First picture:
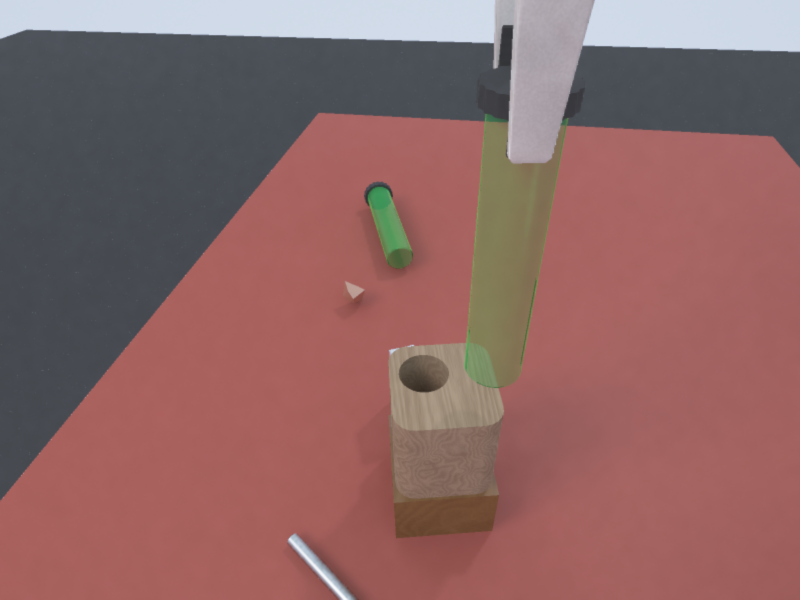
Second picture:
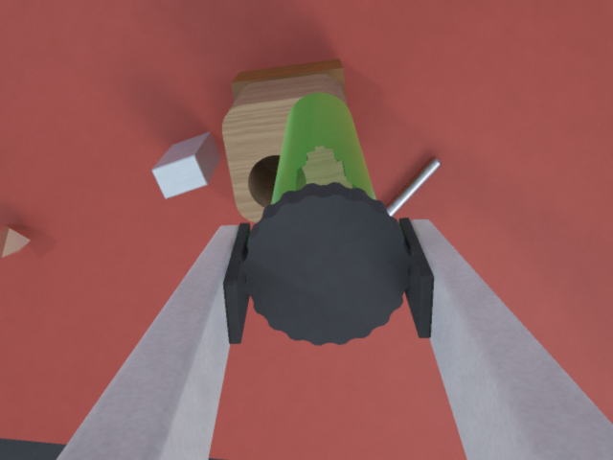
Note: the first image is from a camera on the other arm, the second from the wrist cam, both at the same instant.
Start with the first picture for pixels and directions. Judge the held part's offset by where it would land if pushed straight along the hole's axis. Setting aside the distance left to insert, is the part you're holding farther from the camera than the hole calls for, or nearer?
Nearer
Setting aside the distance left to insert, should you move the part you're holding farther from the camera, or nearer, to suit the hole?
Farther
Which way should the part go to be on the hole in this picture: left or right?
left
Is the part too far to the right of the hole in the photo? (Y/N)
Y
